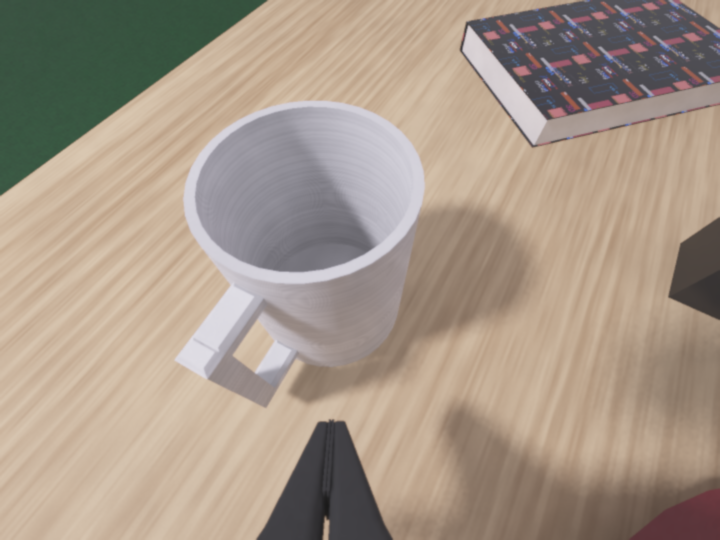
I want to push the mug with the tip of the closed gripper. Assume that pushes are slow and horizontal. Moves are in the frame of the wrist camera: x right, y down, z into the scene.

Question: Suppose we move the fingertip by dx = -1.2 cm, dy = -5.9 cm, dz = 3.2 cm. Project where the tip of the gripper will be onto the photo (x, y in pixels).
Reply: (310, 250)

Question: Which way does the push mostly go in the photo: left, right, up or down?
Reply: up

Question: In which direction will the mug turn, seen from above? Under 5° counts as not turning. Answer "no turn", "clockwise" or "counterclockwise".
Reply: no turn
